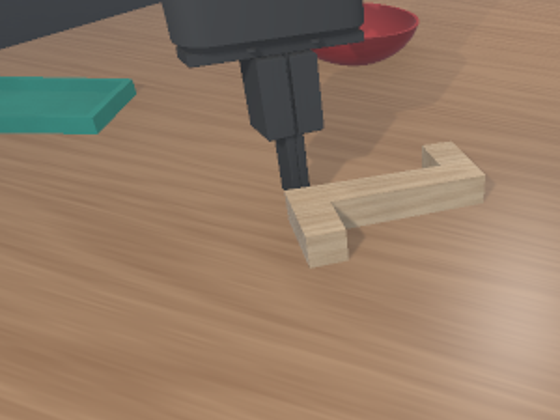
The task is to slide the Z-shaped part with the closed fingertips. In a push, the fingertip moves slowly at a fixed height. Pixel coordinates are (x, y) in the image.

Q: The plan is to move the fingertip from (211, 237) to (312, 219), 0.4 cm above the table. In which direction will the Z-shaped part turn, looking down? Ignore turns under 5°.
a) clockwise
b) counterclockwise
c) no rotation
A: c
